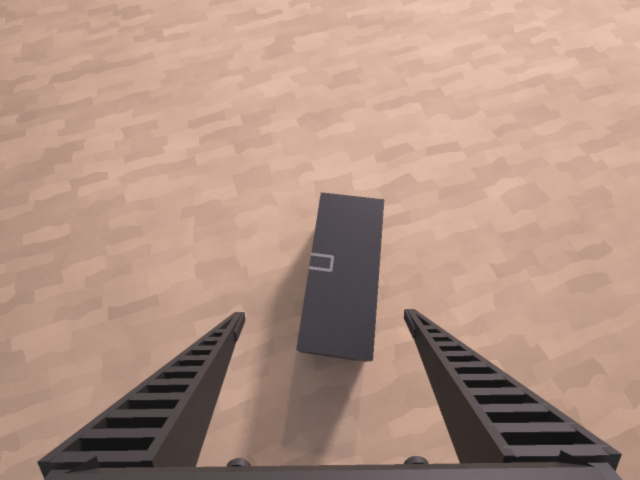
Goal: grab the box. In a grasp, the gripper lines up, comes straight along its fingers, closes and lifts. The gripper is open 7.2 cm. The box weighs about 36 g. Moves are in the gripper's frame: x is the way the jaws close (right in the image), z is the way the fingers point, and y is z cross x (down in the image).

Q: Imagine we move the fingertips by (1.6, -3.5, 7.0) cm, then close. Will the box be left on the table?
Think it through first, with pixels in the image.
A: Open fingertips: (289, 206) and (404, 204)
Their height above the table: 3.4 cm
Way in: clear.
The fingers overlap it by 0.7 cm from their tips.
Width at the pads: 4.0 cm
Once gripped, the pads press on it about 10° from head-on.
Weight: about 36 g
Center of mass: (342, 276)
The pads can hold that.
Answer: No

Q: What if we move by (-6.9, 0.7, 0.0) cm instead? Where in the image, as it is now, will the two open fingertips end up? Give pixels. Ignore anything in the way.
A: (98, 331) and (253, 328)

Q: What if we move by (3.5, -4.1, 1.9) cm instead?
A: (320, 216) and (473, 213)

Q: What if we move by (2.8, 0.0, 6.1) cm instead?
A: (310, 263) and (423, 261)

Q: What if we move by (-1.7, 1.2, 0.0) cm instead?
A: (210, 338) and (365, 336)
